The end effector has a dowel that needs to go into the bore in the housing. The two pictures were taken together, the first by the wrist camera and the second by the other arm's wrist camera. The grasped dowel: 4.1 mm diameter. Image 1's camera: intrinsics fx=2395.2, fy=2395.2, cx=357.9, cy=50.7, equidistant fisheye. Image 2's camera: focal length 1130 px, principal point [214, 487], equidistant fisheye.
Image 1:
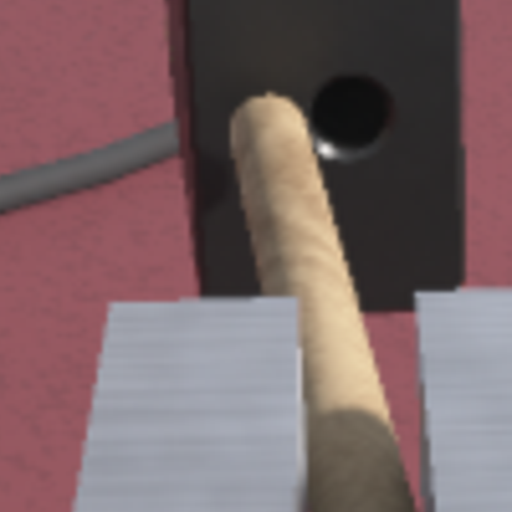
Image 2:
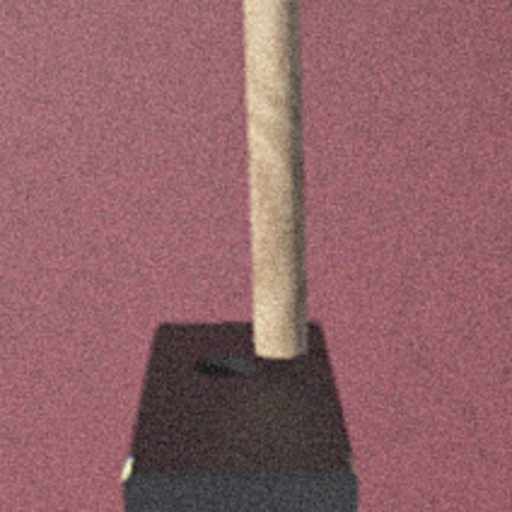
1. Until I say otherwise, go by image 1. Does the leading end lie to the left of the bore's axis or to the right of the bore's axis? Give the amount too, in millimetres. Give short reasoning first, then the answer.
Leading end at [267, 131], bore at [350, 117]
Gap along the axis ≈ 1.4 mm
Pushed straight in, it lands at [265, 121]
Its miss has a component of 83.2 px to the left
Scale that way ≈ 18.32 px/mm
Offset = 83.2 / 18.32 = 4.5 mm
Final answer: 4.5 mm left

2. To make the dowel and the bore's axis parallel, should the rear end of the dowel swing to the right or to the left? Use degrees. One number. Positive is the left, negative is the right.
0

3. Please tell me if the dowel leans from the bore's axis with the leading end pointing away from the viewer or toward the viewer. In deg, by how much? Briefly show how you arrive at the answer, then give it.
If it were straight, the dowel would be seen about 22° from end-on
It's seen about 24° from end-on
Its rear end leans 24 - 22 = 2° away from the viewer, so its leading end points toward the viewer
Final answer: 2° toward
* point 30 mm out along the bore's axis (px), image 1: [429, 366]
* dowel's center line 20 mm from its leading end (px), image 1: [310, 301]
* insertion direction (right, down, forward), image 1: [-0.12, -0.33, 0.94]
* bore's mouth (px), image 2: [223, 366]
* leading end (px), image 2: [281, 349]
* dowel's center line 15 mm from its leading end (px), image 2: [276, 162]
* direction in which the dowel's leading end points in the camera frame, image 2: [0.04, 0.91, 0.40]
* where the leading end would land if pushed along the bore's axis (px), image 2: [281, 365]
